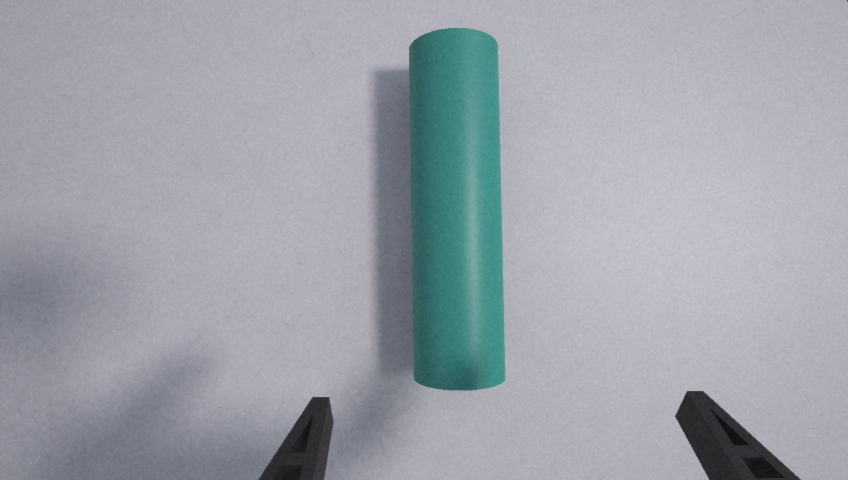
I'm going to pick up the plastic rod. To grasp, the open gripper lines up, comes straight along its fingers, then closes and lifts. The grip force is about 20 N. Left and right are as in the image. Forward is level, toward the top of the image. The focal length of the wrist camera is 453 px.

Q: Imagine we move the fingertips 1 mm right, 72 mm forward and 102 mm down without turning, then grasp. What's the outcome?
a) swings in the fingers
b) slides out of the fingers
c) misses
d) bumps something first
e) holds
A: e

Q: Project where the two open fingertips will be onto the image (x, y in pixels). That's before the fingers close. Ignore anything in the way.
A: (373, 193) and (560, 191)
